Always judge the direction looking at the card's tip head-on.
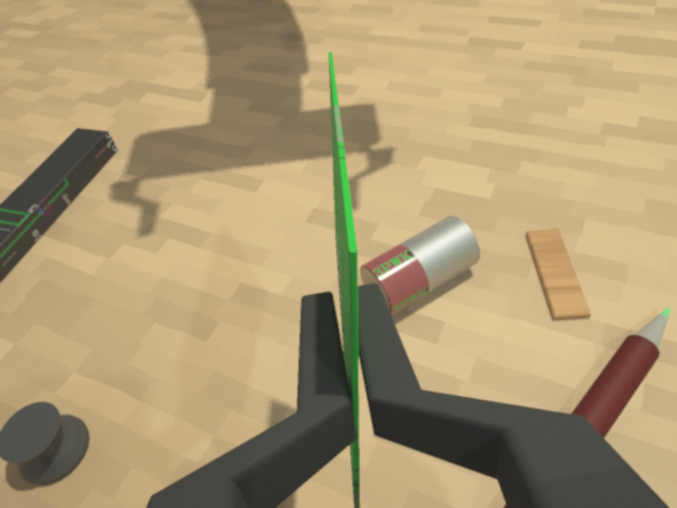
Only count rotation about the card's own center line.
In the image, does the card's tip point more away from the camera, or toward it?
away
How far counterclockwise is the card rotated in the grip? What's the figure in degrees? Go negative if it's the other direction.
6
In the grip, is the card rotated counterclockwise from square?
yes
